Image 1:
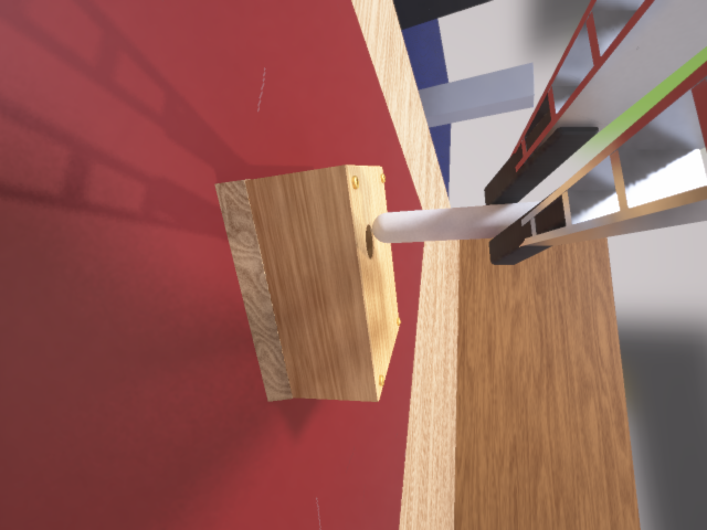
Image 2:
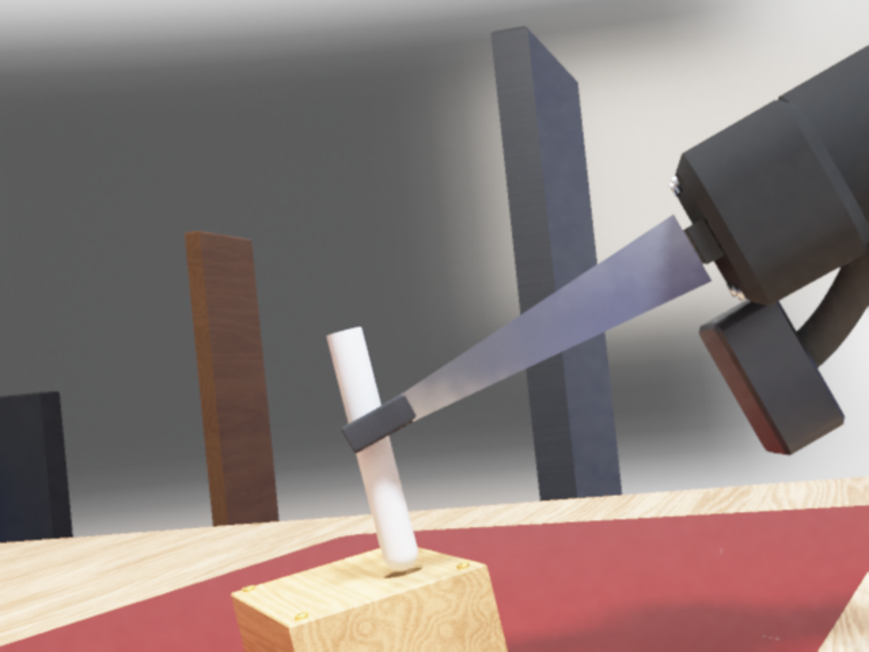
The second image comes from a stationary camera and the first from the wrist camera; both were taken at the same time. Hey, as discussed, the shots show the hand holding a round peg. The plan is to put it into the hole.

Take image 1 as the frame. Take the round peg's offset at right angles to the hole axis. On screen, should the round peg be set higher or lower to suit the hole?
lower
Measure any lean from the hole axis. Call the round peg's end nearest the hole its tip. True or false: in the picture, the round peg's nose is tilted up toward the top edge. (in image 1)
True
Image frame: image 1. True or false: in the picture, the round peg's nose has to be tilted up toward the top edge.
False
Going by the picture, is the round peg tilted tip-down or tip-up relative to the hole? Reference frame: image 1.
tip-up
